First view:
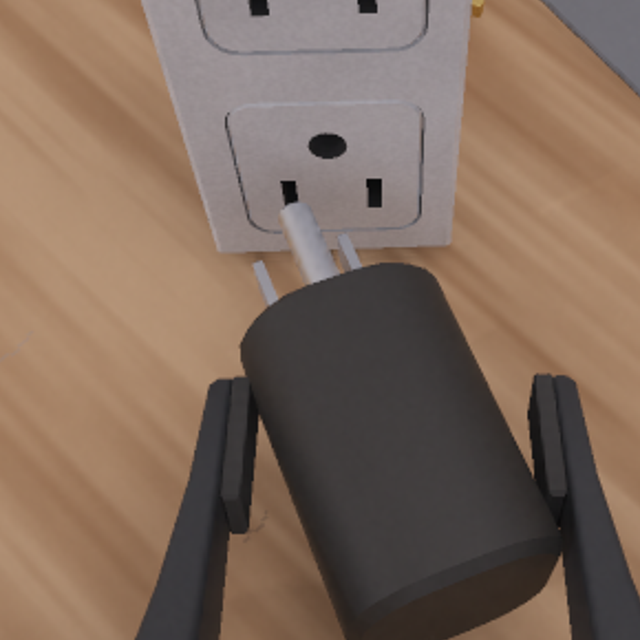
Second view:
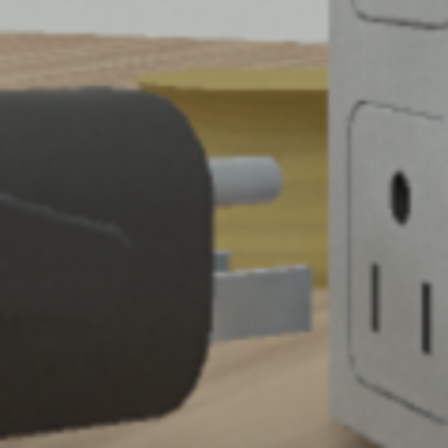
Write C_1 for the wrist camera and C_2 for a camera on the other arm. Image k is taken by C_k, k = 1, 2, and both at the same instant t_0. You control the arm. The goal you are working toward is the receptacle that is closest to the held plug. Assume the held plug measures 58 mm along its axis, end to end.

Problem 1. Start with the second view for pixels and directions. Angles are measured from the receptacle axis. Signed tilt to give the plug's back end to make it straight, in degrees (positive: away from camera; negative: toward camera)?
+19°
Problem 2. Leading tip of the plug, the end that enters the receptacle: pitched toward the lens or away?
Away
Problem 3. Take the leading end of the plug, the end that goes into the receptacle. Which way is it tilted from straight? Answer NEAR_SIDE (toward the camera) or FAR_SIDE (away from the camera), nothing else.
FAR_SIDE
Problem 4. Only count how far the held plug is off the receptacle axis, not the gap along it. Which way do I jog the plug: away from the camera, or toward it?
toward
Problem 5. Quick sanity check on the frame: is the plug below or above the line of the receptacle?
Above
